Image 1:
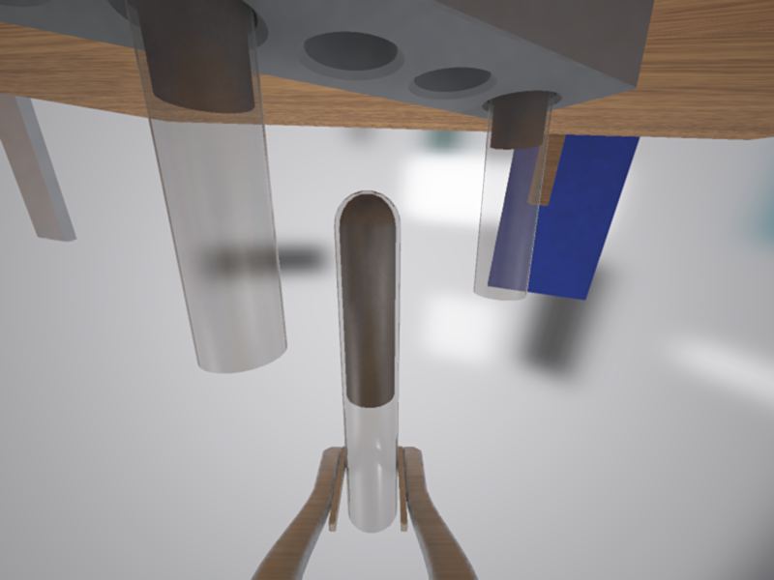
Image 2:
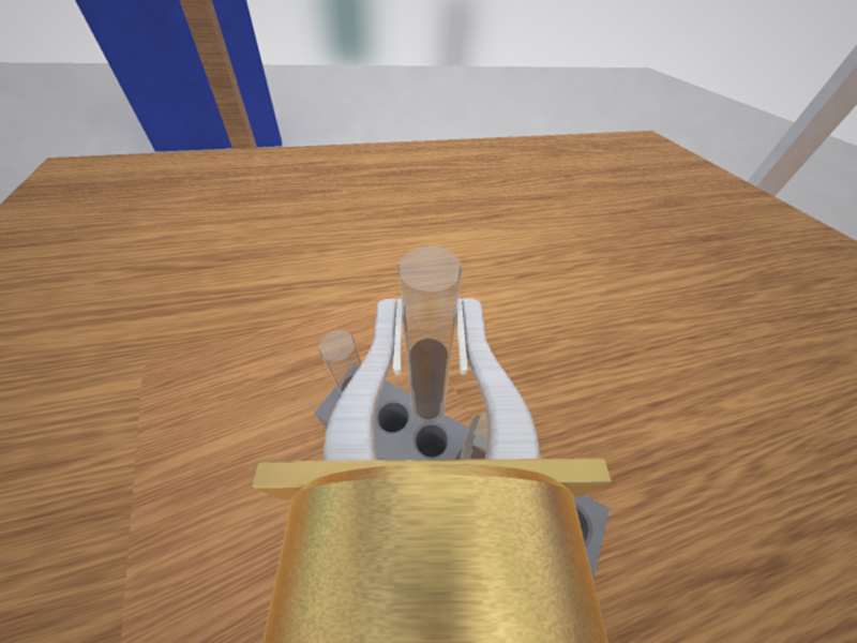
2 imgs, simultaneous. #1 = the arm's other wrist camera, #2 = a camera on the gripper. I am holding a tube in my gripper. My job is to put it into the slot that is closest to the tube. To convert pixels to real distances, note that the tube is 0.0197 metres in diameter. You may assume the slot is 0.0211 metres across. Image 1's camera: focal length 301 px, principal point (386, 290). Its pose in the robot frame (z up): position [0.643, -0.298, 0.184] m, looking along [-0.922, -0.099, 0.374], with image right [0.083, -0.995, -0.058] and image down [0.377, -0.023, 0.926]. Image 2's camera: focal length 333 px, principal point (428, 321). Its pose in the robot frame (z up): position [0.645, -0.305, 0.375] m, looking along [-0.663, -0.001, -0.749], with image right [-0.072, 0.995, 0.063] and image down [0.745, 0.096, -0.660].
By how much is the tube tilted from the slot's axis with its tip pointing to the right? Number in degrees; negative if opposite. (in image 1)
0
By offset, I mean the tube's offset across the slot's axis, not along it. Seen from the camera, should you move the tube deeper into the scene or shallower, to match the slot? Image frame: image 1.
Shallower
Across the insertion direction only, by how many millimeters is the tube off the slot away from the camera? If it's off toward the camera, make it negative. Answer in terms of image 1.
+9 mm
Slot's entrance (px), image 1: (351, 60)
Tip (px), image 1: (367, 190)
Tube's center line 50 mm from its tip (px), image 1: (369, 349)
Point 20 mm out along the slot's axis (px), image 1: (354, 154)
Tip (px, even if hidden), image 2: (428, 410)
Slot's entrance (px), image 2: (431, 439)
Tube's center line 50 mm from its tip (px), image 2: (428, 372)
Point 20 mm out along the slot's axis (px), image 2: (432, 429)
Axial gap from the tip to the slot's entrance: 28 mm
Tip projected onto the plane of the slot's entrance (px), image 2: (427, 426)
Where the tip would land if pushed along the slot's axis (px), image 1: (365, 75)
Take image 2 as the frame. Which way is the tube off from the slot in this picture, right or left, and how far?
Left, 3 mm
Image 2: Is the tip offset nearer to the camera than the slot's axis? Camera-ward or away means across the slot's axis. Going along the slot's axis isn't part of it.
No
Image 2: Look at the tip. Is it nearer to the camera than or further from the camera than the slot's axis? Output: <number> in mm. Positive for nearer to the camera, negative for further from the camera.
-9
